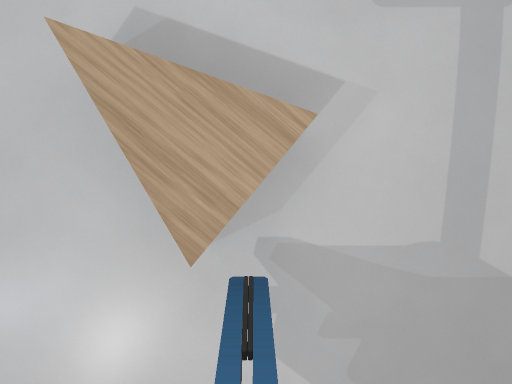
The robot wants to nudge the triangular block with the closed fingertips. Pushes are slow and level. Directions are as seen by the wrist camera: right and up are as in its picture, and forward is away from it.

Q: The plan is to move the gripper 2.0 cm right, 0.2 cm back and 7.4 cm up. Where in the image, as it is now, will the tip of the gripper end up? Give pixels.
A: (303, 85)

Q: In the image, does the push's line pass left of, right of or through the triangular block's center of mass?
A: Right of it

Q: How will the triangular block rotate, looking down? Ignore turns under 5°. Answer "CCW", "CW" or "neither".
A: CCW
